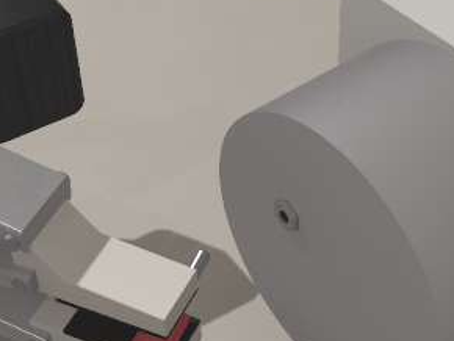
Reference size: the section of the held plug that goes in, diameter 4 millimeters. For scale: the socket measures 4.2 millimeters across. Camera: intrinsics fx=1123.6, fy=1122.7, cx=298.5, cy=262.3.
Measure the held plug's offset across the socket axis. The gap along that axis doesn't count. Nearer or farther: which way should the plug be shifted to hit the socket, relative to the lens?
Farther

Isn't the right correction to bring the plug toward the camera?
No

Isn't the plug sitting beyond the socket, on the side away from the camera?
No

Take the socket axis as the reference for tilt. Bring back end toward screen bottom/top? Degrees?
Toward screen top, 28.6°

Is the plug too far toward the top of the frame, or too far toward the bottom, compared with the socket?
Too far toward the top

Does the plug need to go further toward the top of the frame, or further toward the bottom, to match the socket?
Further toward the bottom

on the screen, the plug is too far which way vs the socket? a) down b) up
b
